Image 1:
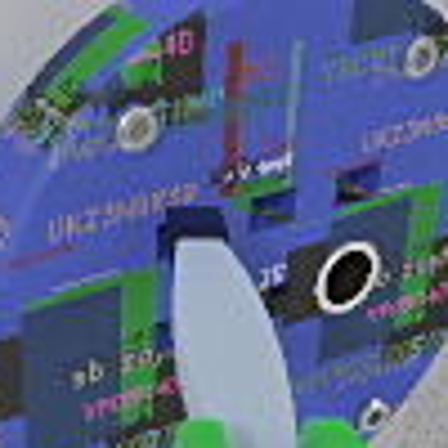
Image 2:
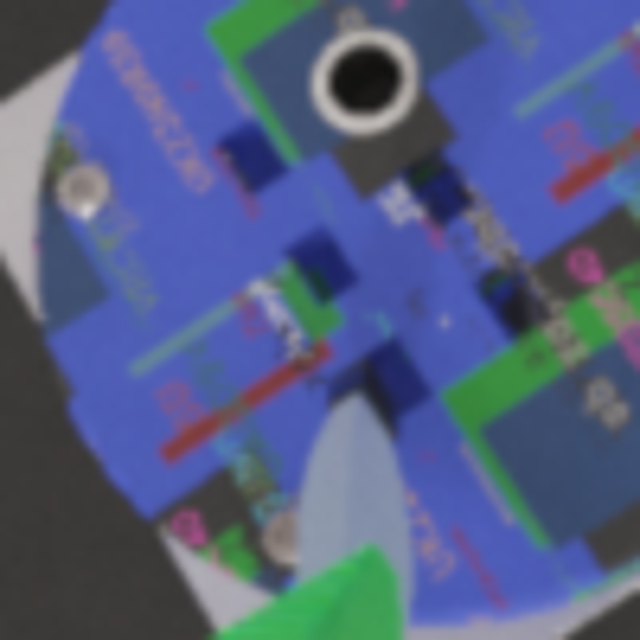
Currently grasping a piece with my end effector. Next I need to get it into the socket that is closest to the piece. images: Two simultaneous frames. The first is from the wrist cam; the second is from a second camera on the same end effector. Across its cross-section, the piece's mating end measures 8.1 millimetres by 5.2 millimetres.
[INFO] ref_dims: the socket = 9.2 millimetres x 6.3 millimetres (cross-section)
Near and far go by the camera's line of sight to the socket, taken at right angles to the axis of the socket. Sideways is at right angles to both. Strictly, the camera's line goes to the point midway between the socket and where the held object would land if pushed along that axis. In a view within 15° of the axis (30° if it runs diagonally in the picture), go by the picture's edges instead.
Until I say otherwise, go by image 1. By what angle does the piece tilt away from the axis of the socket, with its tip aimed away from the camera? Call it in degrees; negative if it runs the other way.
26
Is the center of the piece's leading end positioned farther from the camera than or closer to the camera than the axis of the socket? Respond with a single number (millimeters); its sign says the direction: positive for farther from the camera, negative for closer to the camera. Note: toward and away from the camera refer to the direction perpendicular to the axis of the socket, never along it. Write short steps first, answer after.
Image 1: tip at (192, 221), socket at (182, 236)
Image 2: tip at (365, 391), socket at (393, 378)
Let g be the gap along the axis, d the offset away from image 1's camera, and s the offset downward in image 1
s ≈ -2.7 mm
In image 1 it looks -0.1 mm out along the axis: 0.69 g + 0.73 d + 0.01 s = -0.1
In image 2 it looks 3.5 mm across the axis (down is positive): -0.85 d - 0.52 s = 3.5
Solving: g = 2.5 mm, d = -2.5 mm
Final answer: -2.5
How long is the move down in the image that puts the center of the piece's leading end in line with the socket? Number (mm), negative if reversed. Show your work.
Tip at (192, 221), socket at (182, 236)
Gap along the axis ≈ 2.4 mm
Pushed straight in, it lands at (183, 215)
Its miss has a component of 17.7 px up in the image
Scale that way ≈ 6.62 px/mm
Offset = 17.7 / 6.62 = 2.7 mm
Final answer: 2.7
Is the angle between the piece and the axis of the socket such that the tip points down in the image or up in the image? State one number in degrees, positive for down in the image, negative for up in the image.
-14
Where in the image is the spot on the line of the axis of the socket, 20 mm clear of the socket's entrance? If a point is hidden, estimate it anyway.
(261, 292)
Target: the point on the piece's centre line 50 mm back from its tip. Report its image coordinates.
(232, 376)
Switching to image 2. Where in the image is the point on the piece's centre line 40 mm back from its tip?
(357, 516)
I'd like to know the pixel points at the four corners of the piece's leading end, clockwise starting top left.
(330, 376), (365, 355), (399, 406), (364, 427)
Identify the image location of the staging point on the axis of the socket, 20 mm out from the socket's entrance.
(358, 347)
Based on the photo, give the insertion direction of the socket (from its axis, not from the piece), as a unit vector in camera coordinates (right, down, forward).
[0.20, 0.20, 0.96]
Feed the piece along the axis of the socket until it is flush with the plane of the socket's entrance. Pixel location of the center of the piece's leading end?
(369, 394)
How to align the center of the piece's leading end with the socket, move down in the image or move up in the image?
up
